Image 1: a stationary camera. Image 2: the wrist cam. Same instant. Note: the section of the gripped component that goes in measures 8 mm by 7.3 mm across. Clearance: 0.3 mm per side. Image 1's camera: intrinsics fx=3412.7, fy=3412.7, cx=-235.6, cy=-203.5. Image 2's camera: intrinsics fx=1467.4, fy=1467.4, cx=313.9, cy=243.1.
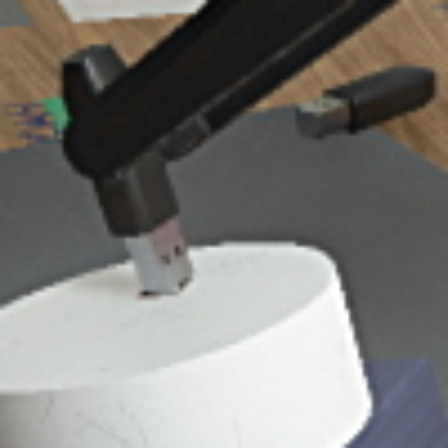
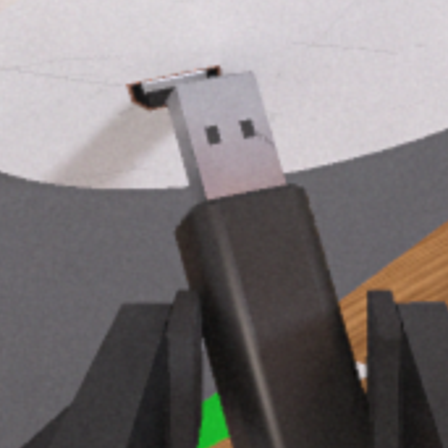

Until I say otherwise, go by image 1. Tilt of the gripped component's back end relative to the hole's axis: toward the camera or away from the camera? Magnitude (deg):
1 degree toward
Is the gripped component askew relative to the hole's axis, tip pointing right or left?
Right
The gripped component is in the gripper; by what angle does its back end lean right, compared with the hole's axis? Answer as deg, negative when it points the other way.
-4
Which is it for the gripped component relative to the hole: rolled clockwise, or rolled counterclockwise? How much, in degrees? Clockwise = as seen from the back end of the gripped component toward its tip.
17 degrees clockwise
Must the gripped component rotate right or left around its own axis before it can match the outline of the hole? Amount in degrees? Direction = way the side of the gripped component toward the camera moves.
17 degrees right
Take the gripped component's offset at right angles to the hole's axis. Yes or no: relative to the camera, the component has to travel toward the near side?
No
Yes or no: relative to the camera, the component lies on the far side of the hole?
No
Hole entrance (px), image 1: (164, 288)
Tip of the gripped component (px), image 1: (167, 284)
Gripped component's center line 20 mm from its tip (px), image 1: (131, 183)
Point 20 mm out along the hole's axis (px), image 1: (136, 185)
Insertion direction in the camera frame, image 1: [0.27, 0.96, 0.10]
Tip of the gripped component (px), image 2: (205, 89)
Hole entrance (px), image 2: (176, 89)
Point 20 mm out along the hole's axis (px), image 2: (217, 281)
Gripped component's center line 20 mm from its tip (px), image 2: (260, 284)
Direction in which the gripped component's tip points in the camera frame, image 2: [-0.27, -0.95, 0.18]
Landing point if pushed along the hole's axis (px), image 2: (202, 75)
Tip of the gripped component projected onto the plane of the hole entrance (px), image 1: (169, 292)
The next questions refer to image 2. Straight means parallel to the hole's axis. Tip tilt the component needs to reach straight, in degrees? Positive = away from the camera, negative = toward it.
+3°
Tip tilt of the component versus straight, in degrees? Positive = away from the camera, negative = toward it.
-3°
